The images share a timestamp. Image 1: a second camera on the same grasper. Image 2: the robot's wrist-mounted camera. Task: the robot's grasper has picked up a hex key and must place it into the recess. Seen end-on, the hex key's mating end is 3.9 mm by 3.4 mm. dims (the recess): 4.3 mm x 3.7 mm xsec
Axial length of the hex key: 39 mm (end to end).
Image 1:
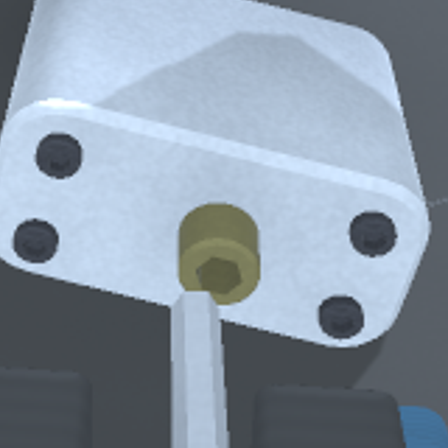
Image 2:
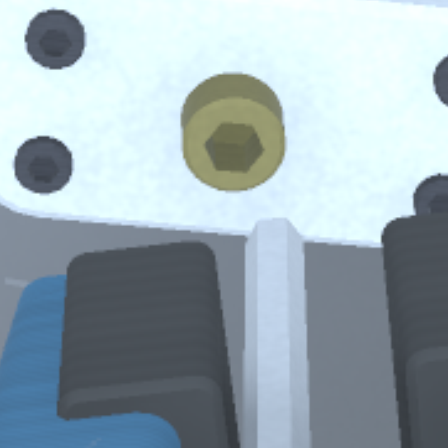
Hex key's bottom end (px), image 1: (195, 306)
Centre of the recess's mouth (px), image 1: (218, 275)
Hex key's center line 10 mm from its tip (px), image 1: (199, 414)
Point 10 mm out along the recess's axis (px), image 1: (220, 372)
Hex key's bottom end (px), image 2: (274, 238)
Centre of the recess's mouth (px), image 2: (234, 147)
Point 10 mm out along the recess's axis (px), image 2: (238, 211)
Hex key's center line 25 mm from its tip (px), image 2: (276, 440)
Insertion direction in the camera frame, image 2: [-0.11, -0.43, 0.90]
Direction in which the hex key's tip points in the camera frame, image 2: [-0.07, -0.45, 0.89]
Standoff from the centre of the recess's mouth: 0.007 m
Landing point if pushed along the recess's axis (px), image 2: (269, 191)
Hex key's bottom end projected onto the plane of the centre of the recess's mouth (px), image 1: (196, 239)
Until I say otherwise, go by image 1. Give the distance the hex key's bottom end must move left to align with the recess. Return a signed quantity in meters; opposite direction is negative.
-0.002
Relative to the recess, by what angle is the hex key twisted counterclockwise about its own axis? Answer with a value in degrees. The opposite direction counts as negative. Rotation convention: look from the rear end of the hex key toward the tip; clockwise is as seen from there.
13
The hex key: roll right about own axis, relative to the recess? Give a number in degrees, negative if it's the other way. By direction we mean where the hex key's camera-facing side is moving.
-13
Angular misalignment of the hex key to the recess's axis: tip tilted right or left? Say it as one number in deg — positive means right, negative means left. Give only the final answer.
-2
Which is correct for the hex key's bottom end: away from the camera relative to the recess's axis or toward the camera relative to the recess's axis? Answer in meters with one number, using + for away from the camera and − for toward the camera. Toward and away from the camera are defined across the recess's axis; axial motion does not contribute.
-0.004
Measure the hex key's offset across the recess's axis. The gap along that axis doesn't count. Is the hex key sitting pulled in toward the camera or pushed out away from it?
Pulled in toward the camera, 4 mm.
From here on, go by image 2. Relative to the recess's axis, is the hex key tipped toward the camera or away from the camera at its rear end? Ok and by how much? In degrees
Away, 1°
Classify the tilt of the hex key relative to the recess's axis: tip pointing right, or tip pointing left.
Right
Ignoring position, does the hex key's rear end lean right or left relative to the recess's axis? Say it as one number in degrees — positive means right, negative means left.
-2
